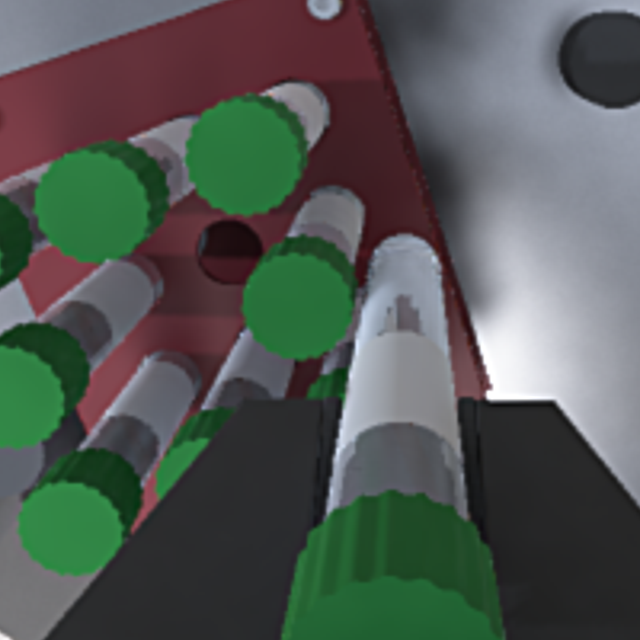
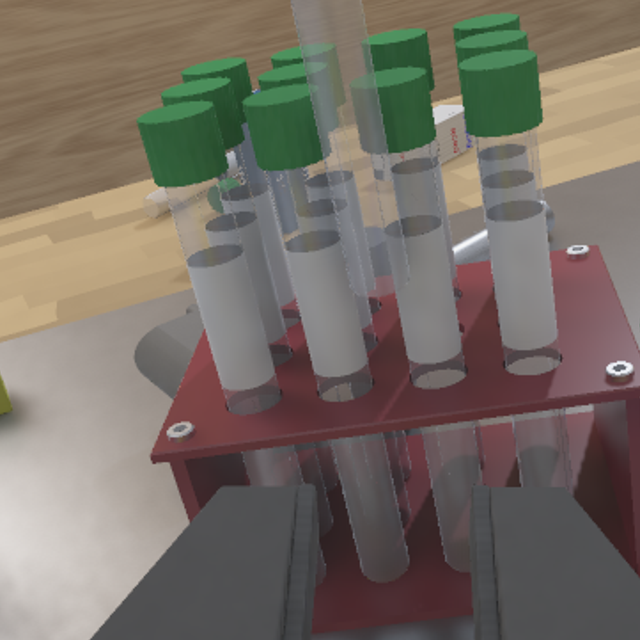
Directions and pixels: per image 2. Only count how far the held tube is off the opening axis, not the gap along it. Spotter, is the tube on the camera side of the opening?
Yes

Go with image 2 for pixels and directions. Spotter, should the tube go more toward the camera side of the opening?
No

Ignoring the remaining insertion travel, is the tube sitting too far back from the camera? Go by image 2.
No.

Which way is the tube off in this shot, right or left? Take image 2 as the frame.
It's off to the left.

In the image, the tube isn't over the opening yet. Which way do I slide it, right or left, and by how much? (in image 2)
Right, 9 mm
